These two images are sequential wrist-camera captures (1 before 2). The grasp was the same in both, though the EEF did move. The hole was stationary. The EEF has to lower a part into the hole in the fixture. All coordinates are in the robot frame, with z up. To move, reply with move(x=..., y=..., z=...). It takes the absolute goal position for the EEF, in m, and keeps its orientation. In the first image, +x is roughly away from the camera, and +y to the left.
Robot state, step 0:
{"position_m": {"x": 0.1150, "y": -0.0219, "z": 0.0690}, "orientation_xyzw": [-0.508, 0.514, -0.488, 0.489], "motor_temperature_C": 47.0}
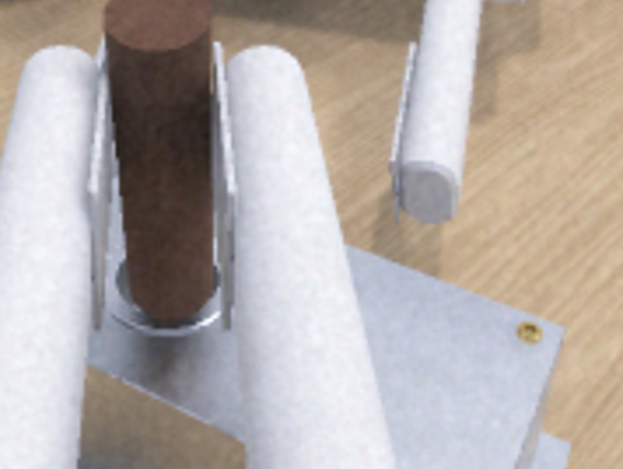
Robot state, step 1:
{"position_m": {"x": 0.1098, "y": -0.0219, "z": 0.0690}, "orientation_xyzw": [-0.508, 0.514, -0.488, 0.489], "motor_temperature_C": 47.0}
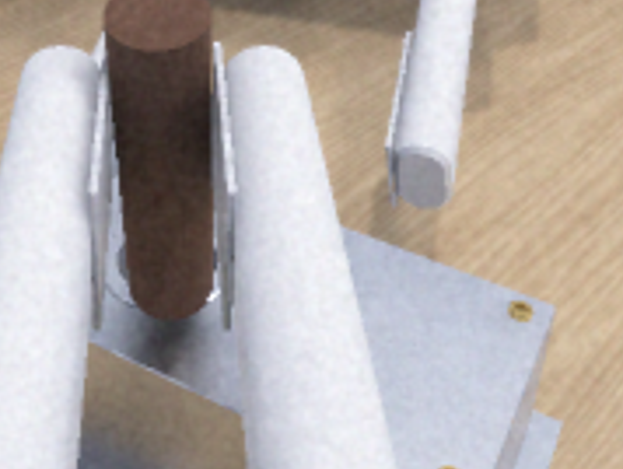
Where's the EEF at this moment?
{"x": 0.1098, "y": -0.0219, "z": 0.0690}

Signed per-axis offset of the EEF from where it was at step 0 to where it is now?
{"x": -0.0052, "y": 0.0000, "z": 0.0000}
